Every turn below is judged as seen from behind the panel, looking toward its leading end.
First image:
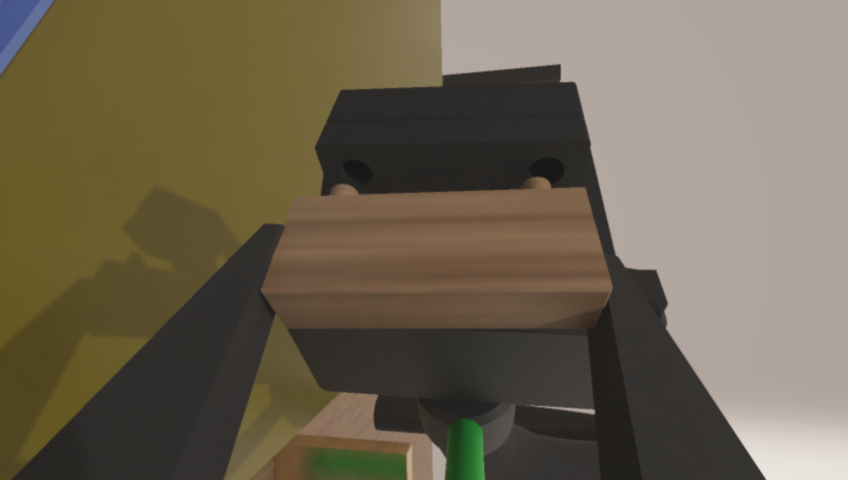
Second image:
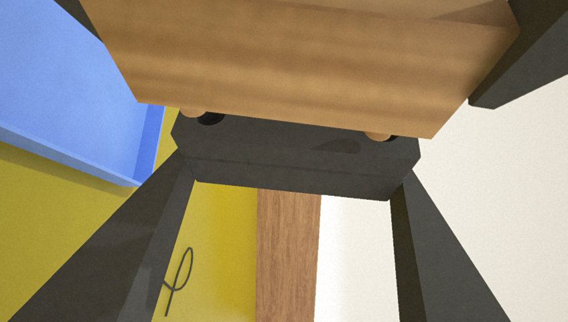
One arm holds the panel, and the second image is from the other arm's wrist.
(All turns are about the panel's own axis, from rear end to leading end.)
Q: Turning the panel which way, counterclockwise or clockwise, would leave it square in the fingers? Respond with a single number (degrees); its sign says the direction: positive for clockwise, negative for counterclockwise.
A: +6.3
